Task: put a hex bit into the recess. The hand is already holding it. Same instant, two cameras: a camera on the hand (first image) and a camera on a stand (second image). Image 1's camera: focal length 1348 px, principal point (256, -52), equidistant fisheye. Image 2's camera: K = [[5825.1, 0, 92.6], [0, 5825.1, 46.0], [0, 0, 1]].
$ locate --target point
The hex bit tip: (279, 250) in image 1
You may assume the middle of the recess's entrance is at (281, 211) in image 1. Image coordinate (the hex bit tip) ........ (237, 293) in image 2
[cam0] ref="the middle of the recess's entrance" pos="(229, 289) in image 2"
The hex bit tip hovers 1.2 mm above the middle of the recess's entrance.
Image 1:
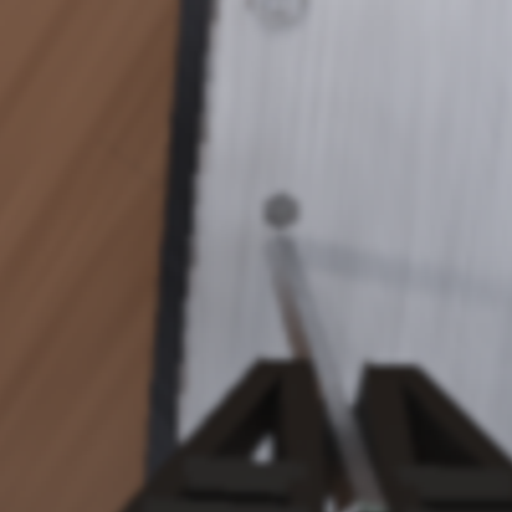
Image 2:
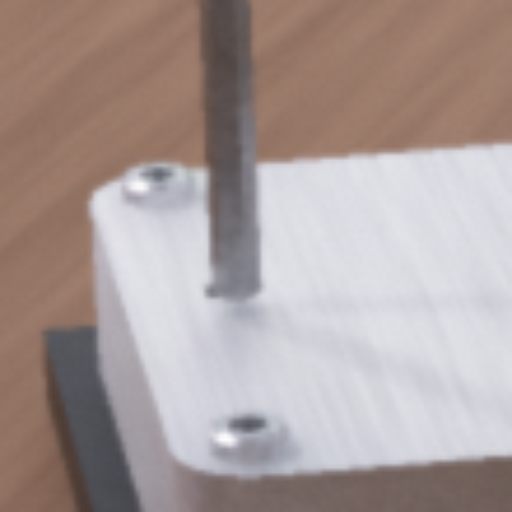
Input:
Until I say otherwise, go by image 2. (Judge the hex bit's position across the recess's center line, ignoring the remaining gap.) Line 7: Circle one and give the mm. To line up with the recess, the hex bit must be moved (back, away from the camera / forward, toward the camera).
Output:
Back, away from the camera, 4.0 mm
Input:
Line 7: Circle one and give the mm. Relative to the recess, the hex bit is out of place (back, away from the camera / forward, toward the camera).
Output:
Forward, toward the camera, 4.0 mm
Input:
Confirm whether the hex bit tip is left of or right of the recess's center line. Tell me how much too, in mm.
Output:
right, 0.5 mm
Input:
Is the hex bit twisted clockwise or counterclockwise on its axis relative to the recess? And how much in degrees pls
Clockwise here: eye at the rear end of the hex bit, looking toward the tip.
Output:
Can't tell exactly from this view: probably between 3° clockwise and 32° counterclockwise. I'd look again from closer, or from another side.
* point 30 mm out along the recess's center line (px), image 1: (314, 312)
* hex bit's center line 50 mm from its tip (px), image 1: (345, 467)
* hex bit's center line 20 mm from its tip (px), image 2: (226, 42)
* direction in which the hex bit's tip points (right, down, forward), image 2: [0.05, 0.95, 0.31]
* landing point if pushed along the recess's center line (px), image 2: (237, 307)
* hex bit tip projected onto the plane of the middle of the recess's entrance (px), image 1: (278, 246)
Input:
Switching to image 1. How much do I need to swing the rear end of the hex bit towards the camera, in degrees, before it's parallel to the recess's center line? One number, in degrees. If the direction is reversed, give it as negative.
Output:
0
